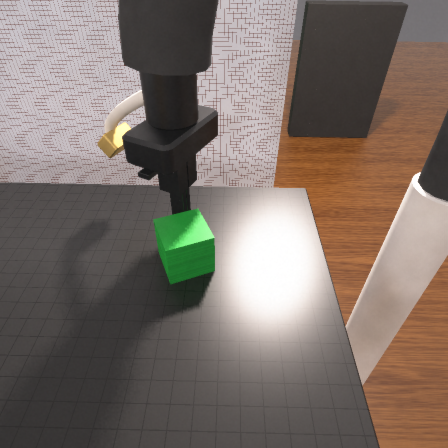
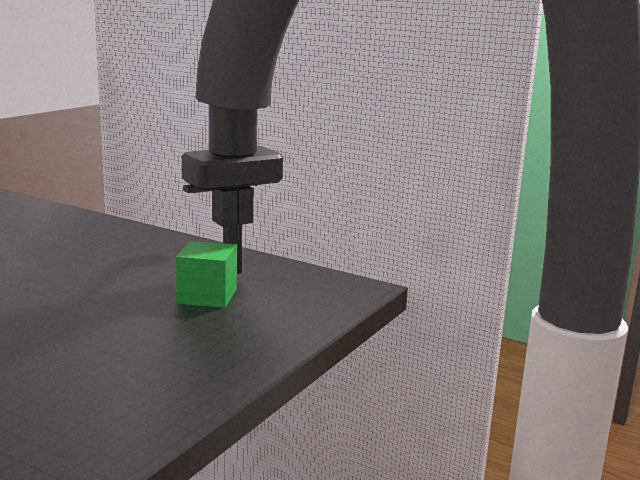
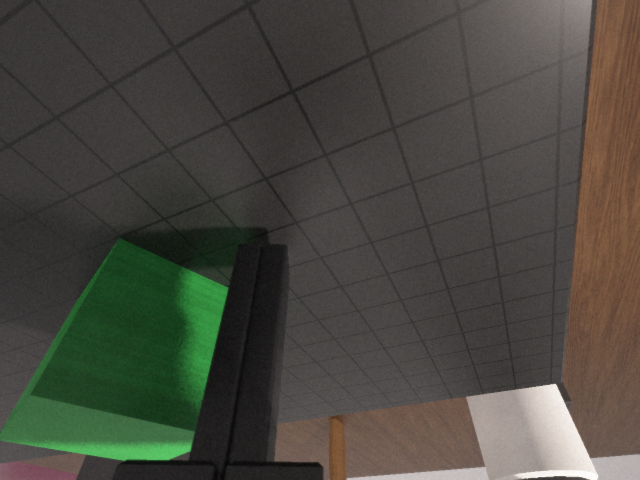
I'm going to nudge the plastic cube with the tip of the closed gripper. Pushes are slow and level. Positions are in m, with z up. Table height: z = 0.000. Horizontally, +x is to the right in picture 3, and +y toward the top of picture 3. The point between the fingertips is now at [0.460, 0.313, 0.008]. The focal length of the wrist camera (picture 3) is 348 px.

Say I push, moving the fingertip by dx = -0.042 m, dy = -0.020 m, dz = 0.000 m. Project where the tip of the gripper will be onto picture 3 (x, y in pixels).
[158, 297]

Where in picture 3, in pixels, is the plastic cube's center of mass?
[138, 359]

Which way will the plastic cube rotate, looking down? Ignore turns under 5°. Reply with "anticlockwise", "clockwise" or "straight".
anticlockwise

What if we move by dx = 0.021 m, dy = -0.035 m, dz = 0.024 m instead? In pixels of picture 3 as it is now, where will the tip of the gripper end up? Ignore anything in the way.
[327, 380]

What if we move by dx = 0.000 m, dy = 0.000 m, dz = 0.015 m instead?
[259, 301]

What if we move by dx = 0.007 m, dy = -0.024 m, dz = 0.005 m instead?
[289, 316]

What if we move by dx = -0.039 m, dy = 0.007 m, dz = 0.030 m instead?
[92, 337]
